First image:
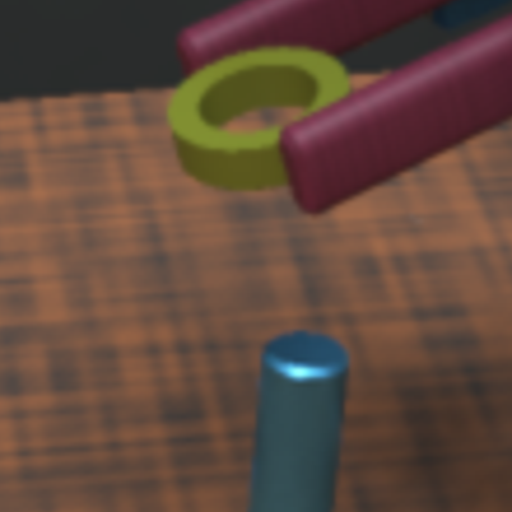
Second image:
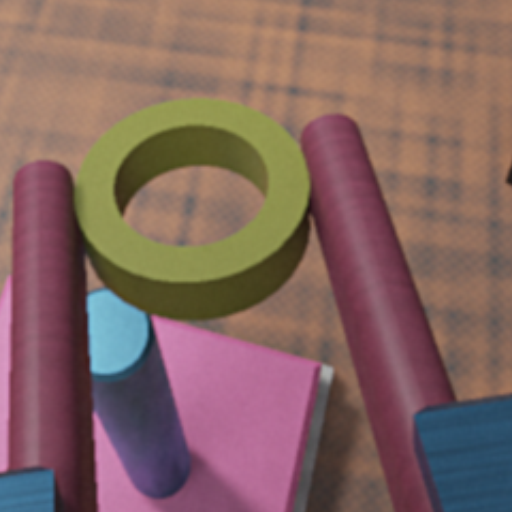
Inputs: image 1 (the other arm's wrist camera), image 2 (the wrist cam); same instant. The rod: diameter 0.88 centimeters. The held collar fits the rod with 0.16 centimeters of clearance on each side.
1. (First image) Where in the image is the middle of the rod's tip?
(306, 349)

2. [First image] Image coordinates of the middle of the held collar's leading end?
(267, 140)

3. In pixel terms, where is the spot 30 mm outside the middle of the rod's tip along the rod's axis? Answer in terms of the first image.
(333, 74)

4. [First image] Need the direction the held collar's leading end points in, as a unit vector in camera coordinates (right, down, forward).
[0.21, 0.79, 0.57]

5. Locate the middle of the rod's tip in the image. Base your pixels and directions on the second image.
(106, 331)

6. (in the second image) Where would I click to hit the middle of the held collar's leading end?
(196, 224)

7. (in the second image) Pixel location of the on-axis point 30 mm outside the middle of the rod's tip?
(55, 198)

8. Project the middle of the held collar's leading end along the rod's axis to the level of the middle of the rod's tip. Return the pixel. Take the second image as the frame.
(208, 302)

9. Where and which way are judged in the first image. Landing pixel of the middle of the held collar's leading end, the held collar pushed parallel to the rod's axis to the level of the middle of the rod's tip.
(252, 306)

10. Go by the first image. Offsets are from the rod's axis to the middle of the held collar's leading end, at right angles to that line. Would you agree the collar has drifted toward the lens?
No

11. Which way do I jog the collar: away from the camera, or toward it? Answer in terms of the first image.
toward

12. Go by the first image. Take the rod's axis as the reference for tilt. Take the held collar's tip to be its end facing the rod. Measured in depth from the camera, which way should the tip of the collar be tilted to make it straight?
Toward the camera

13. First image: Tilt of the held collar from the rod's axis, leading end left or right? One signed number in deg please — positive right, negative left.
15

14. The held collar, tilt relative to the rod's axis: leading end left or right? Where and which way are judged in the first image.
right
